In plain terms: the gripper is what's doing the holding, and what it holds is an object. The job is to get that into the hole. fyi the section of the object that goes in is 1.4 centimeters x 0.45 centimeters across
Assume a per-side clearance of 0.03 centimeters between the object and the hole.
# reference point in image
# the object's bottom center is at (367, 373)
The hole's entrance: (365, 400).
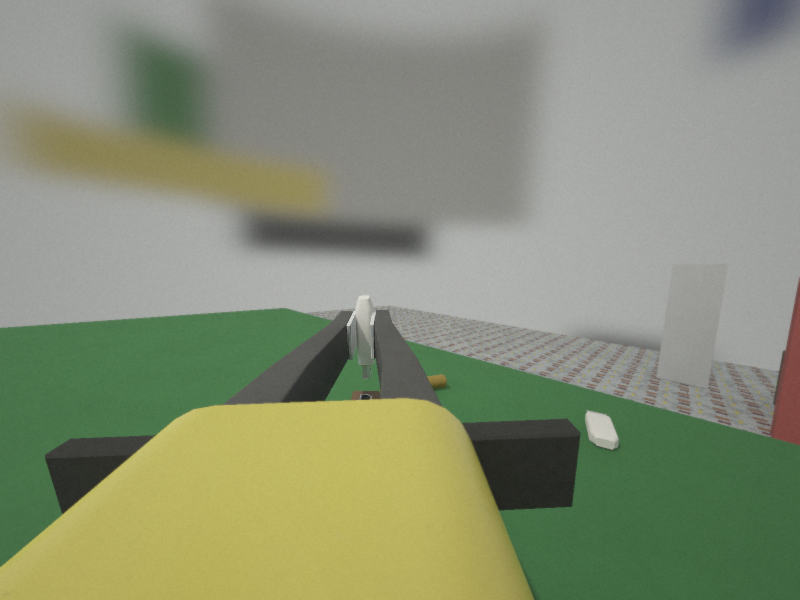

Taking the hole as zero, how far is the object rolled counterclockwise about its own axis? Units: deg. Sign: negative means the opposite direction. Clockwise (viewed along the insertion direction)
-1
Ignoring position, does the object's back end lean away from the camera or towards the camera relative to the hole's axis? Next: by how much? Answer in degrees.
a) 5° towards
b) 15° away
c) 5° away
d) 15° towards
a
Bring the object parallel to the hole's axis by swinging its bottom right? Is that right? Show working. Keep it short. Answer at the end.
Bottom at (367, 373)
30 mm back along its center line: (365, 326)
If it were straight, that would be at (369, 325)
The difference has a component of 3.8 px left
At about 1.69 px/mm, that's 3.8 / 1.69 = 2.2 mm
Its back end leans asin(2.2 / 30) = 4° that way, so its bottom points right
Final answer: no
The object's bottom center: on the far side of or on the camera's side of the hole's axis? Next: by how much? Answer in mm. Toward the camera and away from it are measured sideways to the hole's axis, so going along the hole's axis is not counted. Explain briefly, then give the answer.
Bottom at (367, 373), hole at (365, 400)
Gap along the axis ≈ 9.1 mm
Pushed straight in, it lands at (367, 388)
Its miss has a component of 12.3 px away from the camera
Scale that way ≈ 0.72 px/mm
Offset = 12.3 / 0.72 = 17.1 mm
Final answer: 17.1 mm to the far side
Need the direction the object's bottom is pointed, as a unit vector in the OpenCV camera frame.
[0.02, 0.98, 0.21]
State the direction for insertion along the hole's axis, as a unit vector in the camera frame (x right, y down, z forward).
[-0.04, 0.99, 0.11]
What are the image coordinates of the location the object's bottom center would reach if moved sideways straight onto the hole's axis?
(365, 384)
